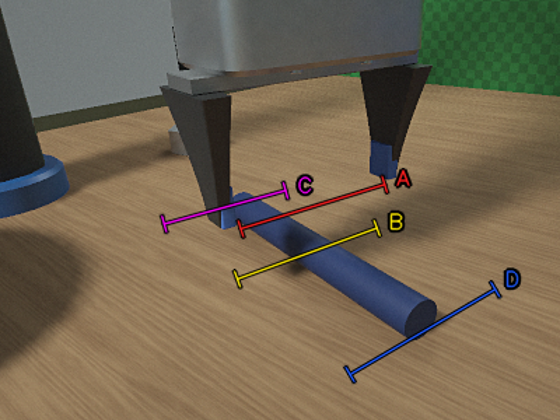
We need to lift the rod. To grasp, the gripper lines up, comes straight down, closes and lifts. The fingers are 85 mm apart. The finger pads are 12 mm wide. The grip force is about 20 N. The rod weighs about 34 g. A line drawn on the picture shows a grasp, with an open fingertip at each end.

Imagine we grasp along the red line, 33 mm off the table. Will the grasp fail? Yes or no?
Yes
